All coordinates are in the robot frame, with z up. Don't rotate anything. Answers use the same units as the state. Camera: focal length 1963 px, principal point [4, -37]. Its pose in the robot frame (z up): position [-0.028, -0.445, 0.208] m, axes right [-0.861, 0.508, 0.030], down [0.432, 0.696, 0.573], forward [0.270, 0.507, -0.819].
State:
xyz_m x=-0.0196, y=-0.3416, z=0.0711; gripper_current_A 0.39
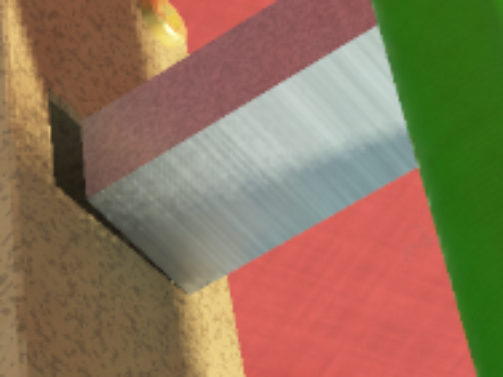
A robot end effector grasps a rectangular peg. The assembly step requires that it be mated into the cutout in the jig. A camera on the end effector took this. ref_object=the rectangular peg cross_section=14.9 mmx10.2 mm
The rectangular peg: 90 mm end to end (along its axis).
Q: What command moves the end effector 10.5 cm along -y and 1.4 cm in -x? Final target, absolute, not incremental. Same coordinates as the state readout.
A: x=-0.0336, y=-0.4466, z=0.0711
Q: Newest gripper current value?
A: 0.39 A
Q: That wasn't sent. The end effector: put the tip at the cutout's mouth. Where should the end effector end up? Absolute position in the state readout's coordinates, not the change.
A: x=-0.0187, y=-0.3428, z=0.0694
